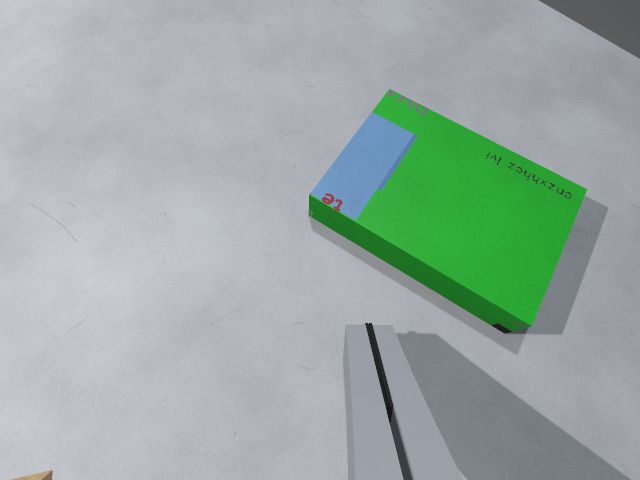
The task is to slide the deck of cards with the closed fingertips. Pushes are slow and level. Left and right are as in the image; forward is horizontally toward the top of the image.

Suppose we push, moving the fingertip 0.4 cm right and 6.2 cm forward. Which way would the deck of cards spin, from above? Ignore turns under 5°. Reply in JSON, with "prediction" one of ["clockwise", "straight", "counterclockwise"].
{"prediction": "clockwise"}
